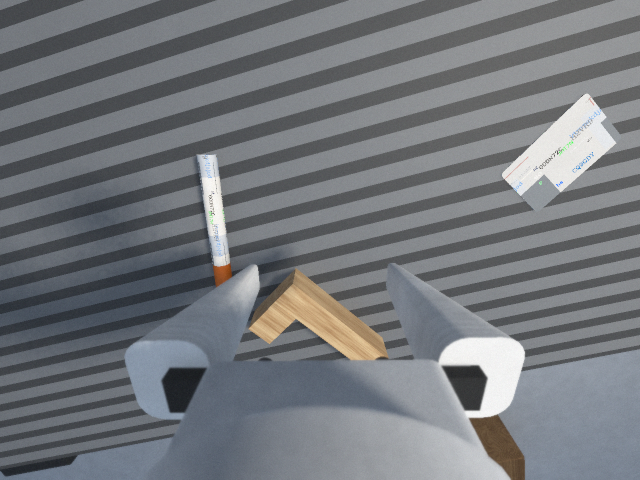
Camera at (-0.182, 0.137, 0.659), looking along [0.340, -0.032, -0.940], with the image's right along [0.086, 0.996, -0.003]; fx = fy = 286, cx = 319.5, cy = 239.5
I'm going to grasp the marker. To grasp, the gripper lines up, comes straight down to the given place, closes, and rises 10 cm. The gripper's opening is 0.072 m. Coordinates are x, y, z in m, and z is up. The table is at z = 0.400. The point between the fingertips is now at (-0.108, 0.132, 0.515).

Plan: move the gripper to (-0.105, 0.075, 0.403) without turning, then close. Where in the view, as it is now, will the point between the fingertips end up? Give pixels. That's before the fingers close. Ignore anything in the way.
(261, 228)

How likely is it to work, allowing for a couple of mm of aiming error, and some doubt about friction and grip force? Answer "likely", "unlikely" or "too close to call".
unlikely
